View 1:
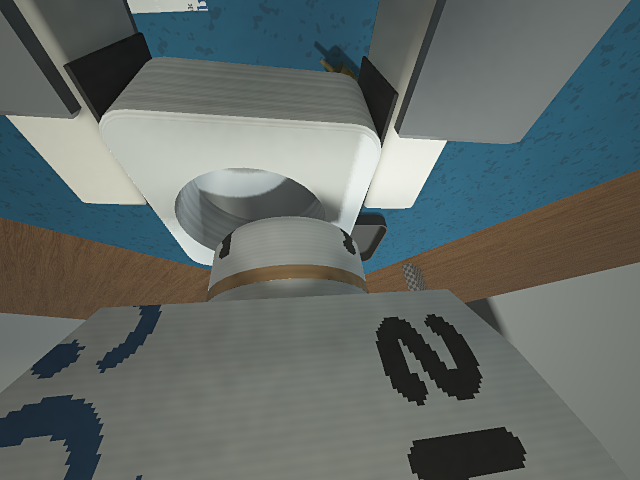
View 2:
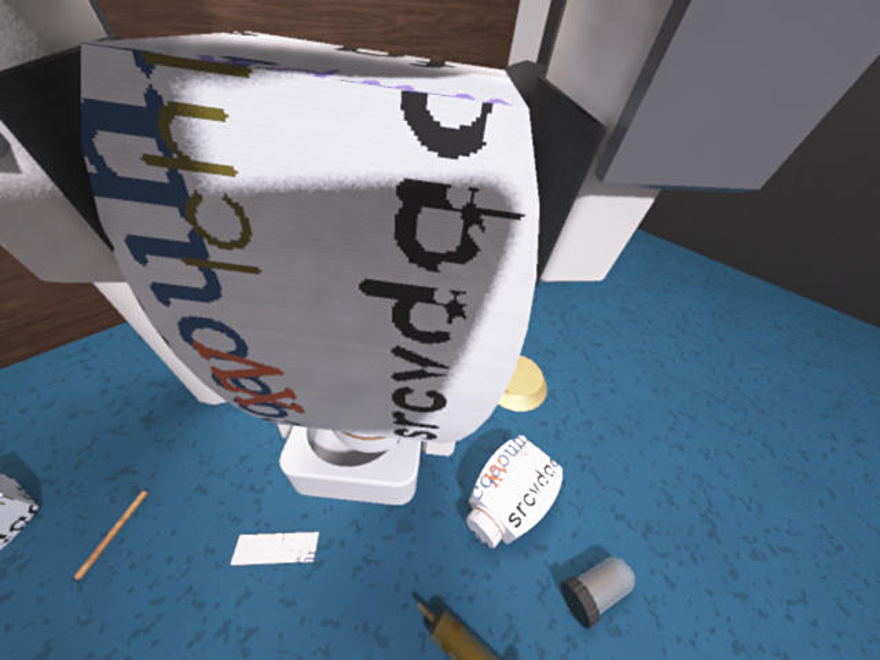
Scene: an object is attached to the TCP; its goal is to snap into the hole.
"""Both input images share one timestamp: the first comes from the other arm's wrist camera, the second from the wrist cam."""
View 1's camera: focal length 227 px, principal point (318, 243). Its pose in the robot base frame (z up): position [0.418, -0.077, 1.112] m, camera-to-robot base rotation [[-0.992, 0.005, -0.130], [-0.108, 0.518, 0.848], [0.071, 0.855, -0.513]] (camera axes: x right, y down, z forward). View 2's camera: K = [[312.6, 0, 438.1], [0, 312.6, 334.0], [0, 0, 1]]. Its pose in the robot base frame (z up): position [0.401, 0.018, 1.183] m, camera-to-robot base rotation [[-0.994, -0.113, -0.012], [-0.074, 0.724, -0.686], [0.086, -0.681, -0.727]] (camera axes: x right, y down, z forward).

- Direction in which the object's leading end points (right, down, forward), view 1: [-0.09, -0.84, 0.53]
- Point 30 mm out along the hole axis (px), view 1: (242, 375)
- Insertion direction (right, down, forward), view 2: [-0.09, 0.70, 0.71]
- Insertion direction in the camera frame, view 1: [-0.08, -0.84, 0.54]

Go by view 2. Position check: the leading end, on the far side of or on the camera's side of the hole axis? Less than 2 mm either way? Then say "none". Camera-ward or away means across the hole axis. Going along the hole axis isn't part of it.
Camera's side

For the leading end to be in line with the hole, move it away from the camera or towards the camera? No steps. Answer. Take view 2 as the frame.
Away
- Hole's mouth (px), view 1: (256, 225)
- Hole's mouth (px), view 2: (355, 420)
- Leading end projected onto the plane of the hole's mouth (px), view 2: (377, 423)
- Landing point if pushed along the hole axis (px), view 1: (289, 226)
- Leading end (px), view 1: (289, 257)
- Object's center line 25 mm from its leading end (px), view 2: (372, 362)
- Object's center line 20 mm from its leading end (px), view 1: (292, 360)

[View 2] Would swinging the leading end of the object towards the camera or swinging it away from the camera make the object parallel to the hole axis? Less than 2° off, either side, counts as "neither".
neither
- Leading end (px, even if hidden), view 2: (375, 410)

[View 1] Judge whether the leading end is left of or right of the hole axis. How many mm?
8 mm right

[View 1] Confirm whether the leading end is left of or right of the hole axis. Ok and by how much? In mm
8 mm right
